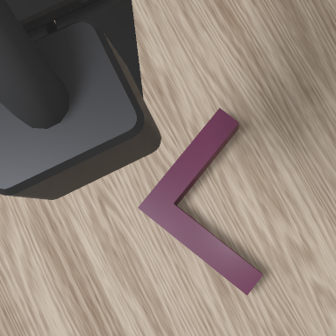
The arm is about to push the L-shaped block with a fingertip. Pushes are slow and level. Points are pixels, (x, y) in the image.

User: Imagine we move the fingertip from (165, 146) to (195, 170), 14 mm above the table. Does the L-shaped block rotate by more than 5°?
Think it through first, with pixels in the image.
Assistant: In the image, it goes mostly right.
The center of mass is at (199, 204).
The push's line passes above the center of mass.
Pushing right, above the center of mass, turns it clockwise.
Answer: Yes
